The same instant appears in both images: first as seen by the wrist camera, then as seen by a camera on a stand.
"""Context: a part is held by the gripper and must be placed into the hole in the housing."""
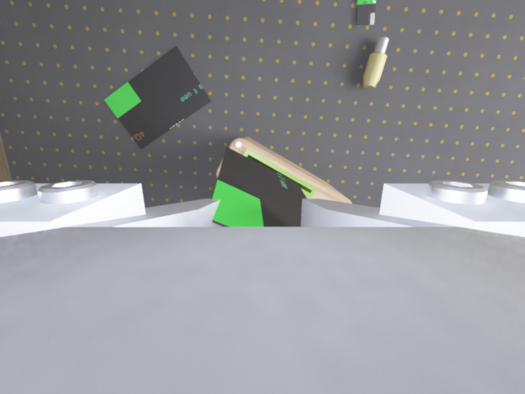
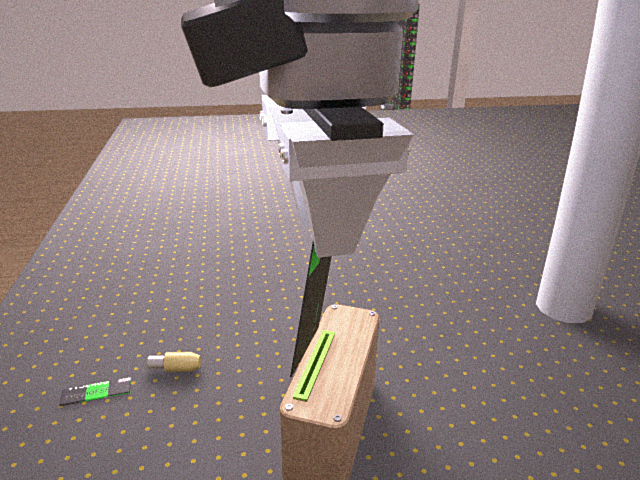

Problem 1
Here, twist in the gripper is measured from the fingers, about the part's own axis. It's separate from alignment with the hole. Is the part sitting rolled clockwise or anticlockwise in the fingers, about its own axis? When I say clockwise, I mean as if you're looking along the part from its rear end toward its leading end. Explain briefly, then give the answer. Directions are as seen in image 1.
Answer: Across its leading end, its midline runs from (228, 148) to (296, 183)
Square in the fingers, that would run from (224, 167) to (302, 165)
So it's rolled about 29° clockwise
Answer: Clockwise

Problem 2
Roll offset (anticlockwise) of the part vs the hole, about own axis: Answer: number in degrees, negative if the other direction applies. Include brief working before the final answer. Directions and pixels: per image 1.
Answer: Across its leading end, its midline runs from (228, 148) to (296, 183)
Matched to the hole, that would run from (228, 147) to (296, 183)
So it's rolled about 1° anticlockwise
Answer: 1

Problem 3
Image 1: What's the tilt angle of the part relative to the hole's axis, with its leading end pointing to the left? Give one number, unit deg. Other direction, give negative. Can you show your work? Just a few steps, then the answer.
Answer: Leading end at (263, 166)
50 mm back along its center line: (272, 200)
If it were straight, that would be at (264, 182)
The difference has a component of 8.4 px to the right
At about 2.21 px/mm, that's 8.4 / 2.21 = 3.8 mm
Its rear end leans asin(3.8 / 50) = 4° that way, so its leading end points to the left
Answer: 4

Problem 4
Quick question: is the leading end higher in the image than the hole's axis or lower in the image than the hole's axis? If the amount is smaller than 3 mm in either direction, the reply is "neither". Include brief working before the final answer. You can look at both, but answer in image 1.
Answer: Leading end at (263, 166), hole at (280, 174)
Gap along the axis ≈ 19.6 mm
Pushed straight in, it lands at (263, 162)
Its miss has a component of 11.7 px toward the top of the picture
Scale that way ≈ 1.33 px/mm
Offset = 11.7 / 1.33 = 8.8 mm
Answer: Higher

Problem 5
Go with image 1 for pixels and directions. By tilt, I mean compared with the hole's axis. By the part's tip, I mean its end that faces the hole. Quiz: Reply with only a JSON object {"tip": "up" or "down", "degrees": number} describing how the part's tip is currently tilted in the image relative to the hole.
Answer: {"tip": "up", "degrees": 10}

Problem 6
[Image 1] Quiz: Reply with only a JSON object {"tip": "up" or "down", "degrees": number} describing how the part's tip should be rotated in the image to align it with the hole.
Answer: {"tip": "down", "degrees": 10}

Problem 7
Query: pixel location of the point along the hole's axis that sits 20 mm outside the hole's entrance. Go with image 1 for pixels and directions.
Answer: (282, 179)

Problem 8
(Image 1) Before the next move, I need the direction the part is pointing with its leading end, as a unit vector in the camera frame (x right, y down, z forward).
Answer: [-0.08, -0.43, 0.90]

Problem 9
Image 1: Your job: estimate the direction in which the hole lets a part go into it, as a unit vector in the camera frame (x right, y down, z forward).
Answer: [0.00, -0.27, 0.96]

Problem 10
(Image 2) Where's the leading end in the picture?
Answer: (305, 350)

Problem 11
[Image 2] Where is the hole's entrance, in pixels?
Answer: (315, 361)

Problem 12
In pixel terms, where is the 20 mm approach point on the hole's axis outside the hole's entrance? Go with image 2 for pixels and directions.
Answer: (315, 334)

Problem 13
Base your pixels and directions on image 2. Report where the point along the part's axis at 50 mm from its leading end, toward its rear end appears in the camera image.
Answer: (319, 268)

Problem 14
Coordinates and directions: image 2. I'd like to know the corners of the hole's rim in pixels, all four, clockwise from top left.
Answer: (325, 333), (329, 333), (303, 394), (298, 393)

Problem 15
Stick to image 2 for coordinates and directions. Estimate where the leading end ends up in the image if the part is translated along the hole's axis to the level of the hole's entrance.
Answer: (305, 377)

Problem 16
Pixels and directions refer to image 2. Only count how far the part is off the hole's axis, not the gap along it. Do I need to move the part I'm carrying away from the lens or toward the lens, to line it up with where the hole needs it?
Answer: I need to move it away from the lens.

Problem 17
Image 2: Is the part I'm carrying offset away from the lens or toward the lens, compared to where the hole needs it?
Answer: It's offset toward the lens.
